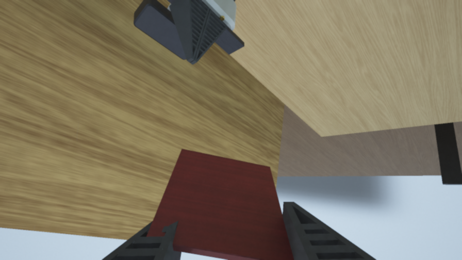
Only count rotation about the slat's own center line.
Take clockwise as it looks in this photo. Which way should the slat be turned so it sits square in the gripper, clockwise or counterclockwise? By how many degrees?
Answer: Counterclockwise, 14°
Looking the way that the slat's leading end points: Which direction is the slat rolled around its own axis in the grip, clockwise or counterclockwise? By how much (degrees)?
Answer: Clockwise, 14°
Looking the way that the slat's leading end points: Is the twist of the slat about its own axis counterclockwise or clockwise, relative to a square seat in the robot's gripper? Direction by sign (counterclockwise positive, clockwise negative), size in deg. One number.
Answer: -14
